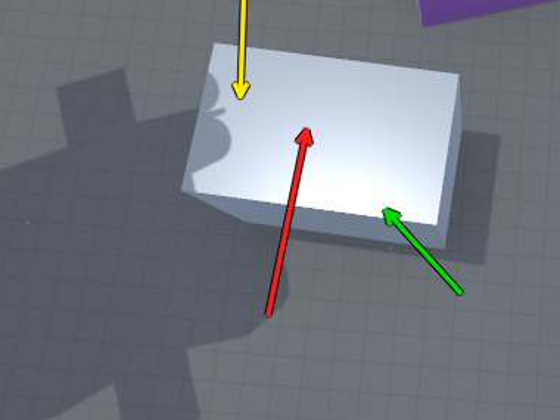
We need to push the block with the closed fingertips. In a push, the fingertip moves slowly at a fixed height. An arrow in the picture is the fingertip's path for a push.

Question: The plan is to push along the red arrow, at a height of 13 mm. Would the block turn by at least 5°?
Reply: Yes.
